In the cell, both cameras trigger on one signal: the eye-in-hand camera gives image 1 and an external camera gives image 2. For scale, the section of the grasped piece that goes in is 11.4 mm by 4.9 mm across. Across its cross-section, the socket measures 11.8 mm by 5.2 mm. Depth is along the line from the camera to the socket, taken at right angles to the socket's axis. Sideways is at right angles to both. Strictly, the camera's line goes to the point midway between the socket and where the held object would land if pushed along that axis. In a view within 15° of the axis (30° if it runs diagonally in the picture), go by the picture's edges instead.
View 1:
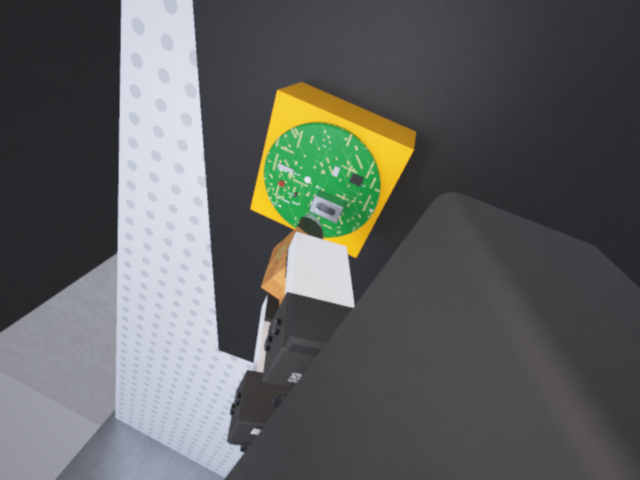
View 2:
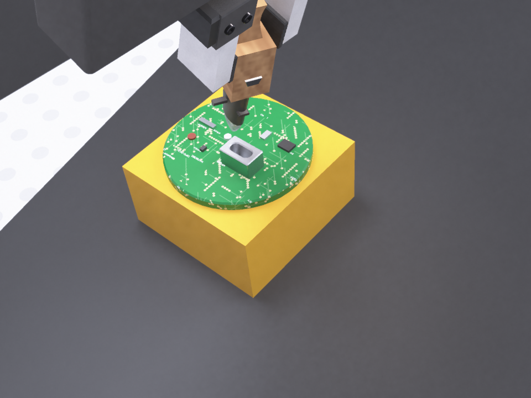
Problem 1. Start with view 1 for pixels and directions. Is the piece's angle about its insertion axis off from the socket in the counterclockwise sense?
No.
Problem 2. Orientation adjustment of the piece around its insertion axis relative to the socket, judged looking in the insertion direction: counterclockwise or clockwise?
counterclockwise
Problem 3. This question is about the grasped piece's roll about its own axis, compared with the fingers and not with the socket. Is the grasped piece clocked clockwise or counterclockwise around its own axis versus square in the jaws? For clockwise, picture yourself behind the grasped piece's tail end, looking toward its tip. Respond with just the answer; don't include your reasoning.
clockwise
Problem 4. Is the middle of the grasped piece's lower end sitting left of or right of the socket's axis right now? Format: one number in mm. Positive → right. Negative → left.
-3
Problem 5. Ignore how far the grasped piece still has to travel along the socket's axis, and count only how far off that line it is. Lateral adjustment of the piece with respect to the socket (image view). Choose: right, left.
Right
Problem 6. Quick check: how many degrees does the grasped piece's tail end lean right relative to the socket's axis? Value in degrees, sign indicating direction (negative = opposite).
+12
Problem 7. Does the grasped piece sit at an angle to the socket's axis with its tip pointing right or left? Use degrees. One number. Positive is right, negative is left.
-12
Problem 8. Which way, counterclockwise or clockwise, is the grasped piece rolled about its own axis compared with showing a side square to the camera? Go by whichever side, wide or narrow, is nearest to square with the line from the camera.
clockwise
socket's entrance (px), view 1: (325, 209)
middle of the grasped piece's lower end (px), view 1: (313, 218)
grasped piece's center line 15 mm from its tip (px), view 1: (310, 233)
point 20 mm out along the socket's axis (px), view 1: (315, 226)
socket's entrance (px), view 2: (240, 149)
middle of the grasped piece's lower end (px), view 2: (231, 125)
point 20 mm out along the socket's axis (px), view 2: (236, 117)
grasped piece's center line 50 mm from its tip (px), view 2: (241, 43)
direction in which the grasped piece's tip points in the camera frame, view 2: [-0.11, 0.56, 0.82]
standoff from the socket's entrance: 14 mm
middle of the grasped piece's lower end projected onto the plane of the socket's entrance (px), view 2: (235, 146)
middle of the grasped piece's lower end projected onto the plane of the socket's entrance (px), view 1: (320, 207)
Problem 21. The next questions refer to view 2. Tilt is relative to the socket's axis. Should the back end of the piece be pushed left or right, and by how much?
Left, 10°
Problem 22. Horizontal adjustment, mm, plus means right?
2 mm
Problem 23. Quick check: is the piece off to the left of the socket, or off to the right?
It's off to the left.
